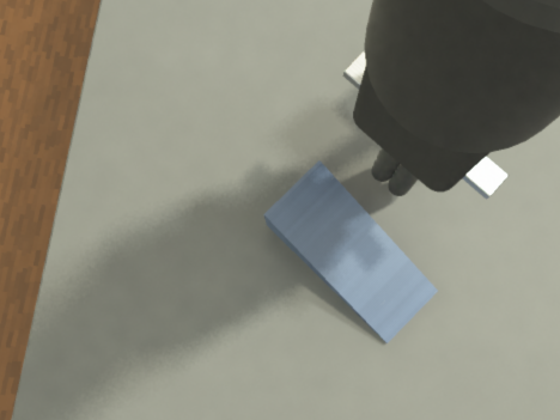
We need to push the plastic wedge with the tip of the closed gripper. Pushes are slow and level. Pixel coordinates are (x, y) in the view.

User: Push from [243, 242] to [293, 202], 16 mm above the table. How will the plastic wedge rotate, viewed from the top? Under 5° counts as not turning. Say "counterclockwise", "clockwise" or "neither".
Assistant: clockwise
